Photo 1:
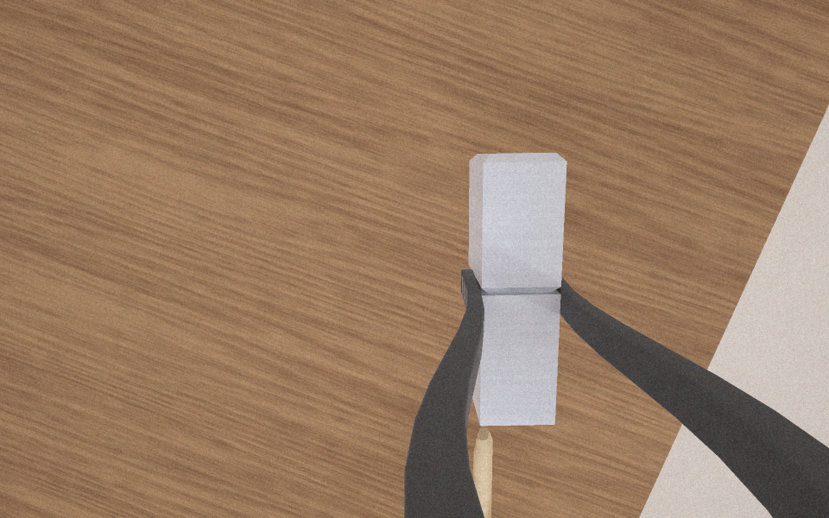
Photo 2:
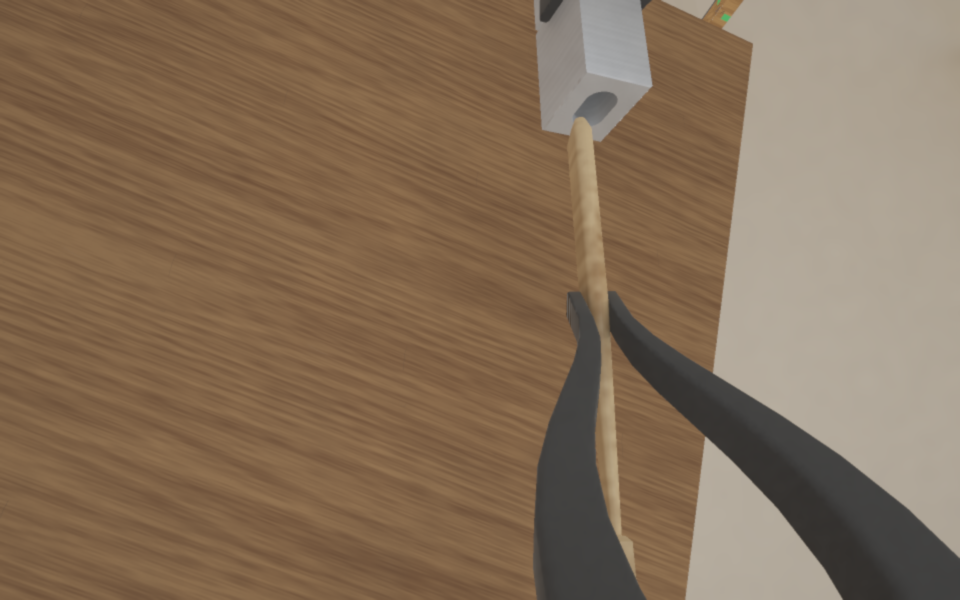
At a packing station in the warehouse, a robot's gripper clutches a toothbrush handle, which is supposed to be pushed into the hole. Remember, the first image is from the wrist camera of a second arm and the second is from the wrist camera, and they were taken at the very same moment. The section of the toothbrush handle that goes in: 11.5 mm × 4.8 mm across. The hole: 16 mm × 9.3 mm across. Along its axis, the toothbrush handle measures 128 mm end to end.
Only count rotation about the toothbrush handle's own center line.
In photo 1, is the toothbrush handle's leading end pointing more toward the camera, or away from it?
toward
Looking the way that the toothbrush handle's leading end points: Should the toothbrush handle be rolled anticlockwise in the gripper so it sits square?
yes
